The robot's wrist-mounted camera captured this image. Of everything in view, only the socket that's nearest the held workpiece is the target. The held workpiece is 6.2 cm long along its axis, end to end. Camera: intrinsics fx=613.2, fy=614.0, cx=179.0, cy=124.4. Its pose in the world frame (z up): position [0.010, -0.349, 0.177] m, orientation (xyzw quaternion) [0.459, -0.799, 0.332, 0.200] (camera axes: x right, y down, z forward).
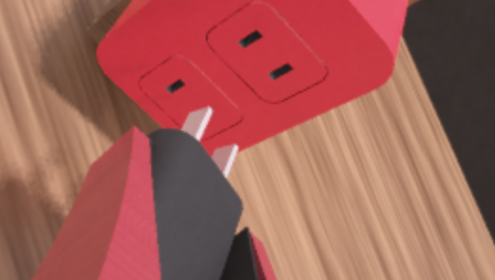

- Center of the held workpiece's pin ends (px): [214, 129]
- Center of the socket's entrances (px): [265, 55]
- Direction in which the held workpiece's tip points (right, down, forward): [0.32, -0.63, 0.71]
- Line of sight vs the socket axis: 40.2 degrees
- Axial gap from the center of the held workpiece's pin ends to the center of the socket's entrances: 0.025 m
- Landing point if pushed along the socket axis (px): [242, 69]
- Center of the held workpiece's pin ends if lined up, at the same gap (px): [238, 116]

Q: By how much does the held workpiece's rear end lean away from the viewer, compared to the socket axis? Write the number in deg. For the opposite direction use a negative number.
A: -4.2

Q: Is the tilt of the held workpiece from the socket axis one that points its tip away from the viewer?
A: Yes

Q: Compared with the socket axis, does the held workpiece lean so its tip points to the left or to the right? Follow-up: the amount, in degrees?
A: 0.9 degrees left

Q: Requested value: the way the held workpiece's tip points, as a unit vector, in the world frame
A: [0.38, -0.92, -0.07]

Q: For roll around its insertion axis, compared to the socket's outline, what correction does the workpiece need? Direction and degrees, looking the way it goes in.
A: Counterclockwise 12.0°

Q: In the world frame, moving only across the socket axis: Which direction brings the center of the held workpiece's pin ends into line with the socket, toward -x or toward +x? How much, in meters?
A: 0.000 m

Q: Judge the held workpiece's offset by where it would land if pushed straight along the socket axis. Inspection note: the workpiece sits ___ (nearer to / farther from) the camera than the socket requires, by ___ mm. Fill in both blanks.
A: Farther from, 8 mm

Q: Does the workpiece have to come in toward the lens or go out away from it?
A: in

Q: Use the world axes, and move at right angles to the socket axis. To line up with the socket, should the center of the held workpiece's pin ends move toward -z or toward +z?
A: +z

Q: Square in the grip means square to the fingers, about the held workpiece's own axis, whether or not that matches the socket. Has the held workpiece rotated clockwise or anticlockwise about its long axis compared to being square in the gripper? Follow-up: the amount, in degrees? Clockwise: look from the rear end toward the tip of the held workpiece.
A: 12.0 degrees clockwise
